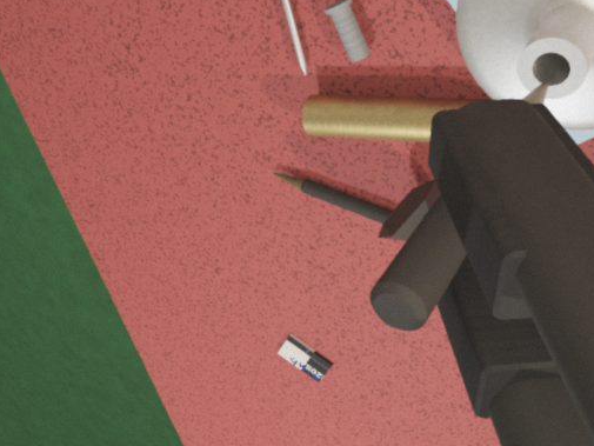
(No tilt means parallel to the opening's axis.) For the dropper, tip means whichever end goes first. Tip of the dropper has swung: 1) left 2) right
2
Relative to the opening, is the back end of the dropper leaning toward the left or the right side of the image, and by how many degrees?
Toward the left side, 3 degrees
